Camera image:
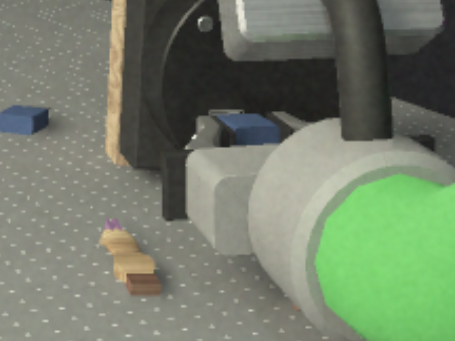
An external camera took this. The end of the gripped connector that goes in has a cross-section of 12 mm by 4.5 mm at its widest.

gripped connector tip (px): x=223, y=118
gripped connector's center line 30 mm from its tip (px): x=254, y=136
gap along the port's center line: 0.8 mm

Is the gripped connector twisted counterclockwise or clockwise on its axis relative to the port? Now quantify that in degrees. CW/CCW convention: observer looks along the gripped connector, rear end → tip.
counterclockwise, 1.1°
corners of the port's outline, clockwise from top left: x=210, y=111, x=242, y=111, x=242, y=124, x=209, y=124
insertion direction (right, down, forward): [-0.17, -0.14, 0.98]
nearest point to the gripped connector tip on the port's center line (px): x=226, y=118

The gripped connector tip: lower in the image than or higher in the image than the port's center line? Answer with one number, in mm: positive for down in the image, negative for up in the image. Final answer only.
-0.2
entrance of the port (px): x=226, y=118

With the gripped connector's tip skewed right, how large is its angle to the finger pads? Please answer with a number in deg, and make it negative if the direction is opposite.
-6.6
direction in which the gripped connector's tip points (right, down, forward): [-0.28, -0.14, 0.95]
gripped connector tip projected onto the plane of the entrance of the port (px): x=222, y=117

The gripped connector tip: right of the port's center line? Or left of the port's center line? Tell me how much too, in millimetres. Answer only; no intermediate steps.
left, 1.5 mm

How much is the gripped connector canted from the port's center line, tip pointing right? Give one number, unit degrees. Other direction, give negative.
-6.6
